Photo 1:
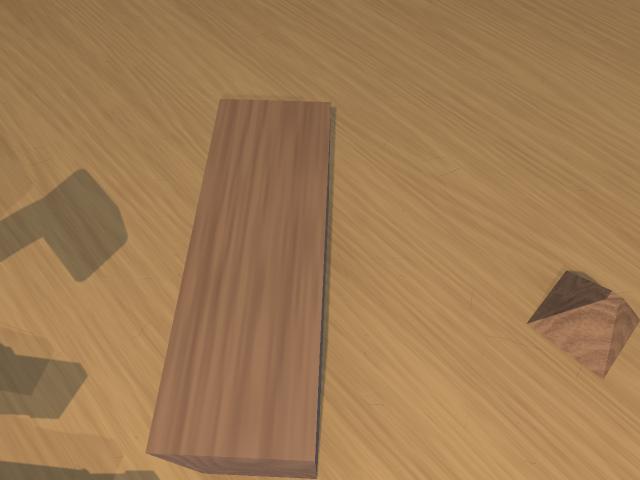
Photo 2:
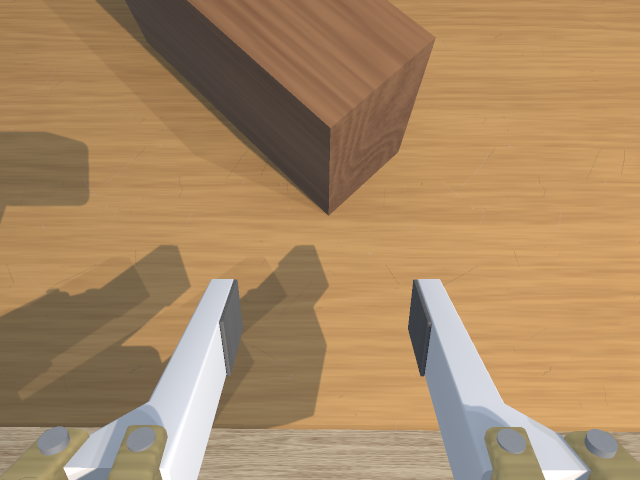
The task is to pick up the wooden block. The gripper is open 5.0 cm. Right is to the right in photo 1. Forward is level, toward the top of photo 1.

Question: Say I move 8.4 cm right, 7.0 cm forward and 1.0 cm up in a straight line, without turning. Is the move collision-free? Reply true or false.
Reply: false
